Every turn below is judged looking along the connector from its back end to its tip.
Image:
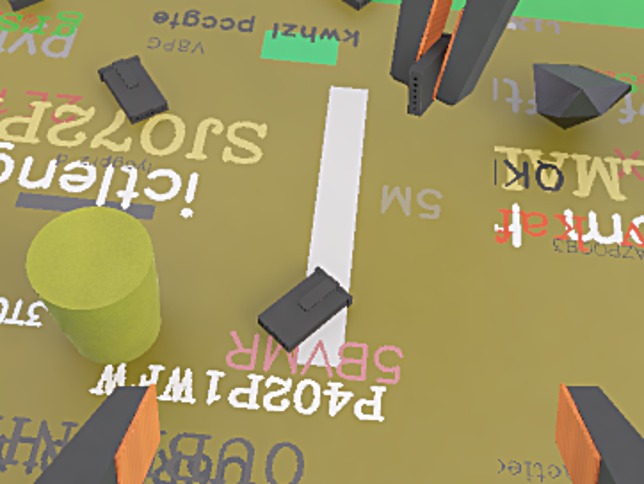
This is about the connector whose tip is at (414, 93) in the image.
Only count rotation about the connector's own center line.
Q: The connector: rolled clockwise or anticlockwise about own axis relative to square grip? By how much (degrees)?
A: 11° clockwise

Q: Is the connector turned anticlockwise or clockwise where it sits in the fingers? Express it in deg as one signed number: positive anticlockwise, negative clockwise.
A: -11
